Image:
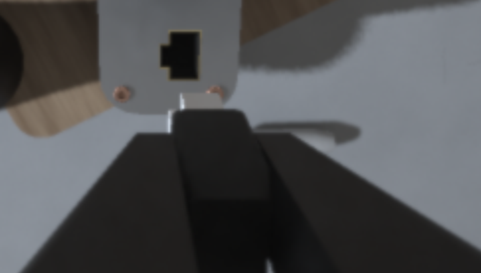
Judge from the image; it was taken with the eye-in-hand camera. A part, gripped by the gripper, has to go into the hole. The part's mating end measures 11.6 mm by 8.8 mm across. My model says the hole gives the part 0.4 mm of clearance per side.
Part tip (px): (198,122)
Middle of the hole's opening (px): (184,56)
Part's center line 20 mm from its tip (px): (210,170)
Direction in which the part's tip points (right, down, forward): [0.00, -0.29, 0.96]
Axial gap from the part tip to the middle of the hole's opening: 44.7 mm
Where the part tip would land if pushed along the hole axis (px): (183,56)

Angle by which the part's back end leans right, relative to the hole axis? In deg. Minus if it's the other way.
0

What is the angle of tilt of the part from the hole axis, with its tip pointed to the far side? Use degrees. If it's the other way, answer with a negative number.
0
